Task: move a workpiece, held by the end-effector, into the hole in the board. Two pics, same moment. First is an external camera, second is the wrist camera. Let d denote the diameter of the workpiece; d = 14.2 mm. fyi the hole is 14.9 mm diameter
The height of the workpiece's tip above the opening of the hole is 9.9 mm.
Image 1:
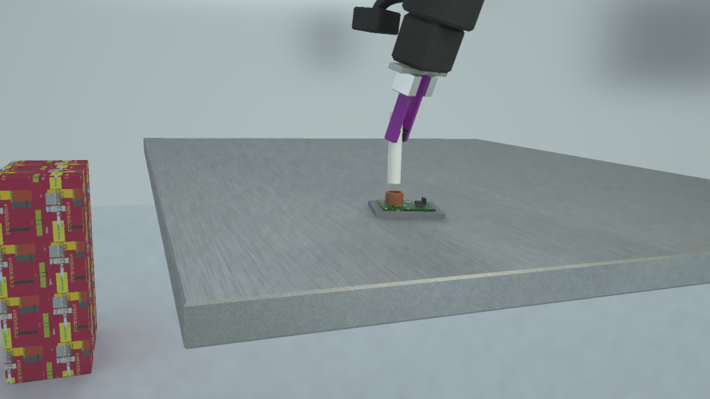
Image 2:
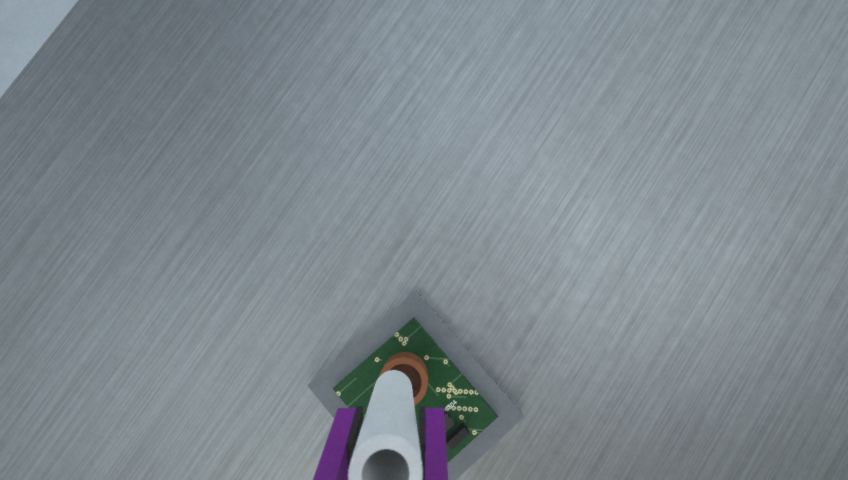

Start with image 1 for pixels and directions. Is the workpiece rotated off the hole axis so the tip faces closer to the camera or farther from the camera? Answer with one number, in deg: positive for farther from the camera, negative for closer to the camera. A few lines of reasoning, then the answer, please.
If it were straight, the workpiece would be seen about 81° from end-on
It's seen about 86° from end-on
Its tail end leans 86 - 81 = 5° farther from the camera, so its tip points closer to the camera
Answer: -5
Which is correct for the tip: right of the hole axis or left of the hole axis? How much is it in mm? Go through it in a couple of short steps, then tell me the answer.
Tip at (393, 183), hole at (394, 191)
Gap along the axis ≈ 9.9 mm
Pushed straight in, it lands at (393, 192)
Its miss has a component of 1.4 px left
Scale that way ≈ 0.93 px/mm
Offset = 1.4 / 0.93 = 1.5 mm
Answer: 1.5 mm left
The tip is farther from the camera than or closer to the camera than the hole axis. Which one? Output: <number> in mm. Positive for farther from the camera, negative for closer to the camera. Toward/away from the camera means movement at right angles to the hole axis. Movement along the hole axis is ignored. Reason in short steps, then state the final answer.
Image 1: tip at (393, 183), hole at (394, 191)
Image 2: tip at (393, 389), hole at (403, 382)
Let g be the gap along the axis, d the offset away from image 1's camera, and s the offset to the right in image 1
s ≈ -1.5 mm
In image 1 it looks 9.2 mm out along the axis: 0.98 g + 0.18 d = 9.2
In image 2 it looks 3.2 mm out along the axis: 0.25 g - 0.68 d + 0.69 s = 3.2
Solving: g = 9.9 mm, d = -2.6 mm
Answer: -2.6
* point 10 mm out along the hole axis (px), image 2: (401, 389)
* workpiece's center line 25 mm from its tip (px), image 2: (391, 406)
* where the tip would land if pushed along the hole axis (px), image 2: (395, 382)
